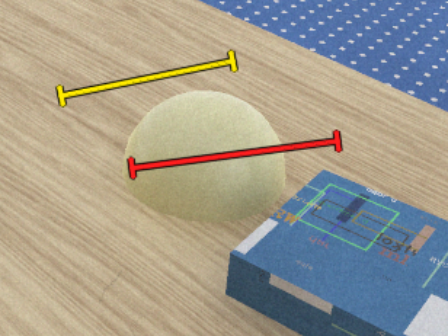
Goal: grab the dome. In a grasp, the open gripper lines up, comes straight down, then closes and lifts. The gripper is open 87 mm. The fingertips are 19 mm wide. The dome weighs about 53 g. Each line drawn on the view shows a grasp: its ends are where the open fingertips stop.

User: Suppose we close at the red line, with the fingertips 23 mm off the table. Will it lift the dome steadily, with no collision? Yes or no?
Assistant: No
